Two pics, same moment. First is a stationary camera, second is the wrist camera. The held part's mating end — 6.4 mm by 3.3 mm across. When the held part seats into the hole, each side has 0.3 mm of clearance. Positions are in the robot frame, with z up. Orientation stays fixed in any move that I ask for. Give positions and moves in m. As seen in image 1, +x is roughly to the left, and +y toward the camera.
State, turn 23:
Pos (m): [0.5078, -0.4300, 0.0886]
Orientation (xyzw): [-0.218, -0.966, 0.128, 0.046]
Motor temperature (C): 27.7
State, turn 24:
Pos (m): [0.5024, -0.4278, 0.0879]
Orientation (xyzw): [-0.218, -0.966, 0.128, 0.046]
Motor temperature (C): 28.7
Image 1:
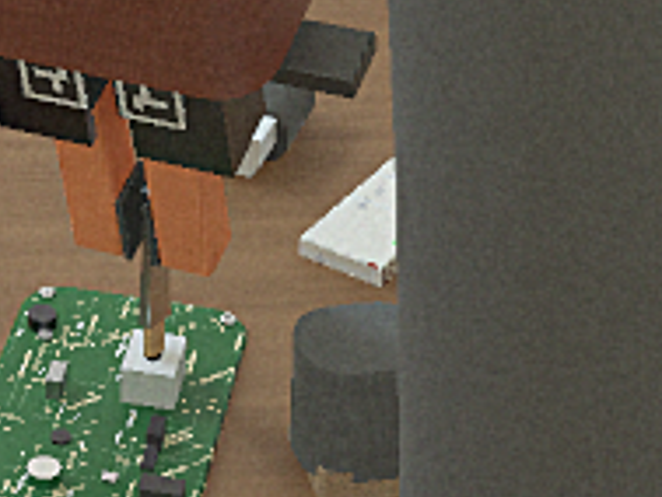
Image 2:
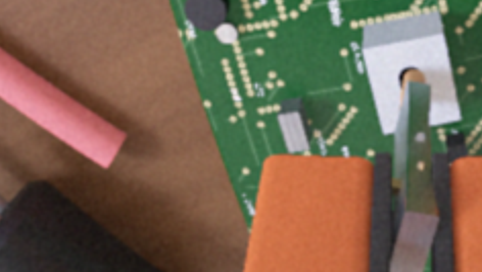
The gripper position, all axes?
[0.5024, -0.4278, 0.0879]
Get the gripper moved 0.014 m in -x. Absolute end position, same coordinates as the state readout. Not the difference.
[0.4884, -0.4278, 0.0879]
